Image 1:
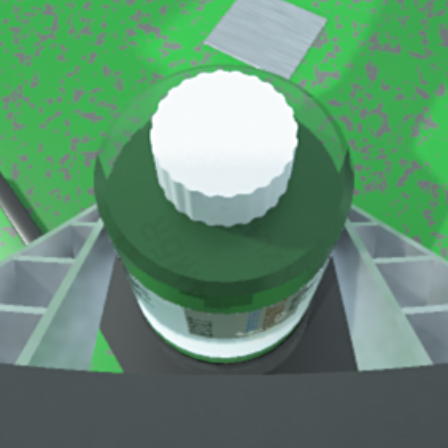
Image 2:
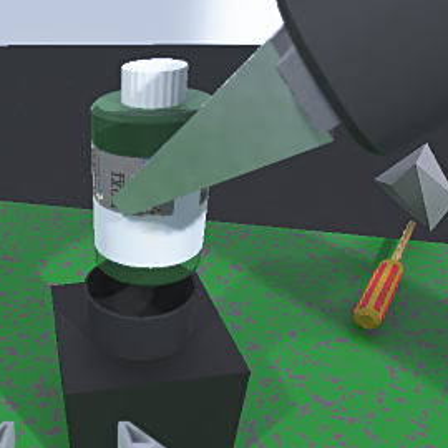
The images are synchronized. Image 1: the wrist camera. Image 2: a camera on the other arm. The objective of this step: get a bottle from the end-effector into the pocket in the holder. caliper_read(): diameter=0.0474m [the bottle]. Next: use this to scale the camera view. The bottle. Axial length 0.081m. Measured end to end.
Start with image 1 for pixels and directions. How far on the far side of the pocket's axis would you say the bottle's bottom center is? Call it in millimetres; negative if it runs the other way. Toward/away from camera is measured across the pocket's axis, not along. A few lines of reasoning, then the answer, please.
Image 1: bottom at [224, 280], pocket at [225, 282]
Image 2: bottom at [147, 260], pocket at [139, 283]
Let g be the gap along the axis, d the offset away from image 1's camera, and s the offset to the right in image 1
s ≈ -0.4 mm
In image 1 it looks 0.8 mm out along the axis: 0.28 g + 0.96 d = 0.8
In image 2 it looks 10.6 mm out along the axis: 0.81 g + 0.11 d + 0.57 s = 10.6
Solving: g = 13.8 mm, d = -3.2 mm
So: -3.2
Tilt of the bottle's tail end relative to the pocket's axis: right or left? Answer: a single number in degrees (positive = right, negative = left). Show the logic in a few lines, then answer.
Bottom at [224, 280]
50 mm back along its center line: [224, 208]
If it were straight, that would be at [213, 210]
The difference has a component of 11.0 px right
At about 4.91 px/mm, that's 11.0 / 4.91 = 2.2 mm
Its tail end leans asin(2.2 / 50) = 3° that way, so its bottom points left
So: +3
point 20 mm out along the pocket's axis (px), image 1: [222, 262]
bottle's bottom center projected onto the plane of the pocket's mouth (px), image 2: [146, 284]
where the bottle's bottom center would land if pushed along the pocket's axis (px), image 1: [226, 292]
